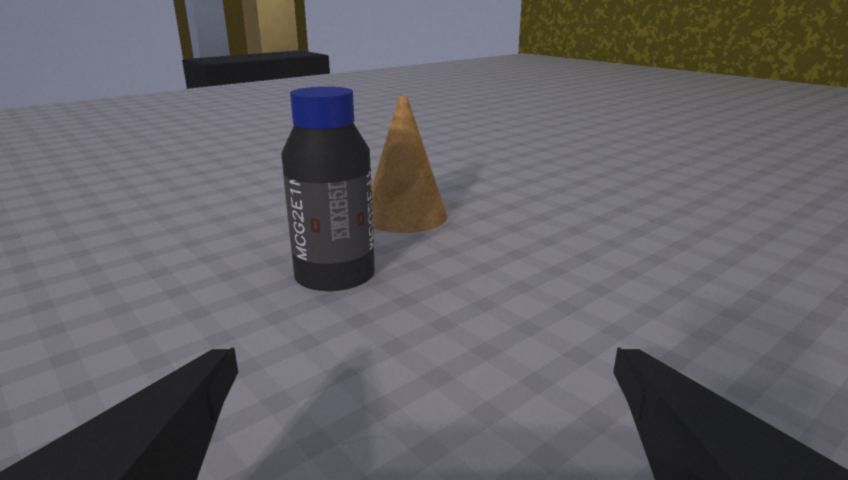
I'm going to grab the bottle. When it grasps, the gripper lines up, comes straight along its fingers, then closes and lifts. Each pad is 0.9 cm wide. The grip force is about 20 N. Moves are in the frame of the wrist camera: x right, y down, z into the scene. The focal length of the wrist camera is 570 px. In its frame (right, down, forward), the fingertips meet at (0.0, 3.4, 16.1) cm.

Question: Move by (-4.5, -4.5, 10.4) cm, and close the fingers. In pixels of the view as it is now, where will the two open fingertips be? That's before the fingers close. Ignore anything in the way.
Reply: (212, 216) and (442, 216)

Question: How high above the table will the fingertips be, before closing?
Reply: 3.6 cm

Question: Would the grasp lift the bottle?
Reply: No.

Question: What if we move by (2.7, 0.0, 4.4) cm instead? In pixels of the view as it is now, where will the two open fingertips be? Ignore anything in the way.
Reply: (351, 334) and (649, 334)

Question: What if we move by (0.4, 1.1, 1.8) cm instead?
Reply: (268, 382) and (607, 382)

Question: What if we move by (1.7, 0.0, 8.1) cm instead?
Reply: (340, 319) and (591, 319)

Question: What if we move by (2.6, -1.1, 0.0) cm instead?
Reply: (329, 321) and (707, 321)

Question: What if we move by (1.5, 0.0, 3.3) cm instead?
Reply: (312, 339) and (625, 339)

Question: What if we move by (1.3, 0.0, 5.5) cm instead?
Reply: (318, 329) and (599, 329)
